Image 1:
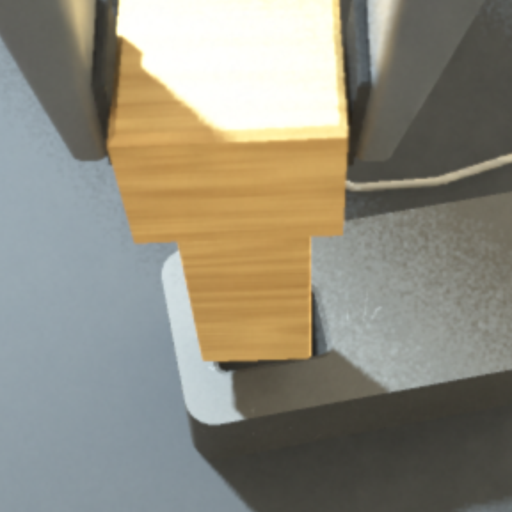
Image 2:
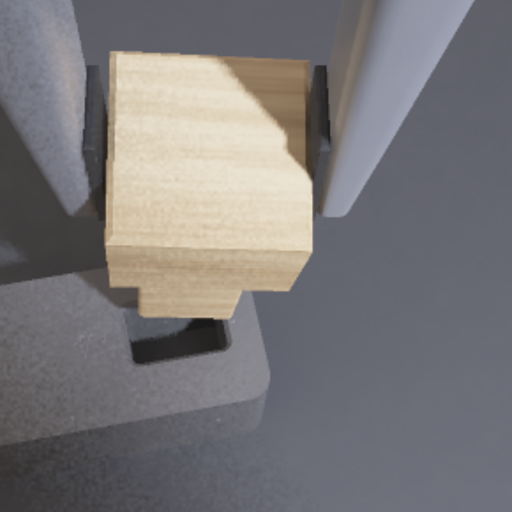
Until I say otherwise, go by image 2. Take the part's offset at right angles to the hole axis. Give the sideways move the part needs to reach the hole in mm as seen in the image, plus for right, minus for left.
-2.9 mm
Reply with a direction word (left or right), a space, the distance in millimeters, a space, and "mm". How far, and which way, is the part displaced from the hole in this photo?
right 2.9 mm
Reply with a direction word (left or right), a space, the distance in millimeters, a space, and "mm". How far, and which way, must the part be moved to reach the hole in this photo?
left 2.9 mm
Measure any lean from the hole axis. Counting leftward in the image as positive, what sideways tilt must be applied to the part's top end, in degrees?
3°
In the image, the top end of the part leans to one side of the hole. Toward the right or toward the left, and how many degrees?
Toward the right, 3°
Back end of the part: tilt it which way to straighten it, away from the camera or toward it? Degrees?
Away from the camera, 9°
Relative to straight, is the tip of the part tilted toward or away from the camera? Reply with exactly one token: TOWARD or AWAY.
AWAY
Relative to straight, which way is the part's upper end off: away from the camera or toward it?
Its upper end is off toward the camera.
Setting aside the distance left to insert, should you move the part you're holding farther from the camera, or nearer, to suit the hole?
Nearer
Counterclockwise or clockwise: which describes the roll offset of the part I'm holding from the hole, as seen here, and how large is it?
Clockwise, 11°.
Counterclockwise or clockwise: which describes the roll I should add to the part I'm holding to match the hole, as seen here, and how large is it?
Counterclockwise, 11°.
